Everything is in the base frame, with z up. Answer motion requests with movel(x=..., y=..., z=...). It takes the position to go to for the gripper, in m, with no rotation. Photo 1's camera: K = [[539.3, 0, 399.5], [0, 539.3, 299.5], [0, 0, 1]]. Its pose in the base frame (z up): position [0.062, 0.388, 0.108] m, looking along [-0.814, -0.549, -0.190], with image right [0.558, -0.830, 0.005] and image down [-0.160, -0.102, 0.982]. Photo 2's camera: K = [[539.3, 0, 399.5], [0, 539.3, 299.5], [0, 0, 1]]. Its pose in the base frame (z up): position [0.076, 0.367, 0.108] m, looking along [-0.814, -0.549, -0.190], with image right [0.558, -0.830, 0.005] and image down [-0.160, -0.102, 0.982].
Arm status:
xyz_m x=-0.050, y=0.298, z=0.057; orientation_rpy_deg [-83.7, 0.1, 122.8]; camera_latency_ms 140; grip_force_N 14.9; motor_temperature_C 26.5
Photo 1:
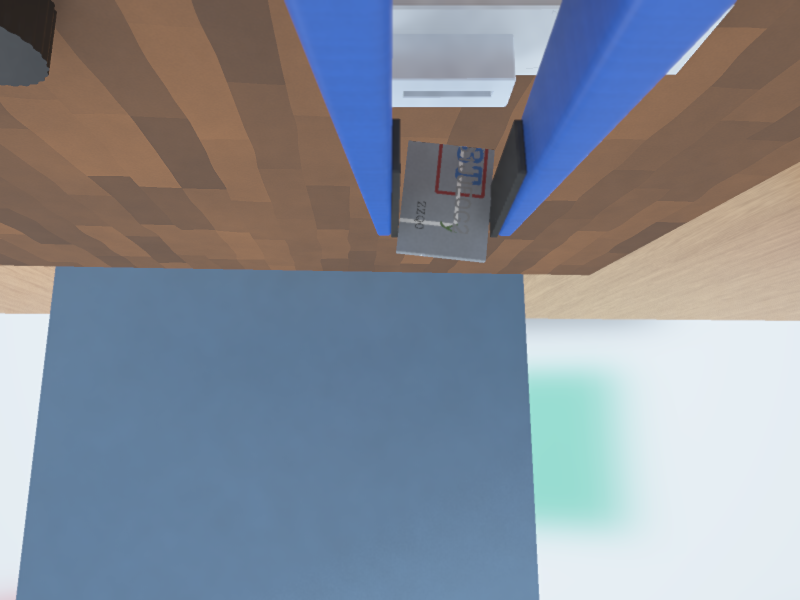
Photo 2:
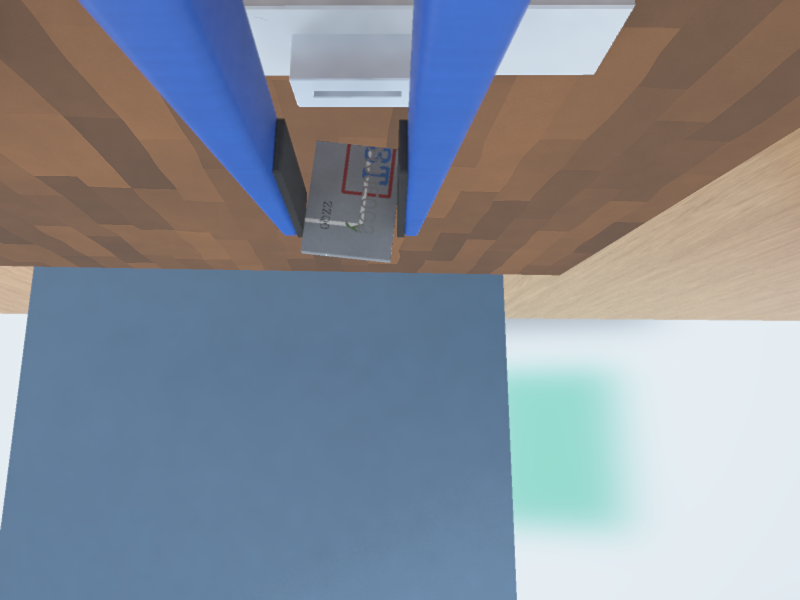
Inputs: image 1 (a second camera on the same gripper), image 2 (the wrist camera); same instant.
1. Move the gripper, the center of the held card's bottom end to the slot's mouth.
movel(x=-0.049, y=0.299, z=0.042)
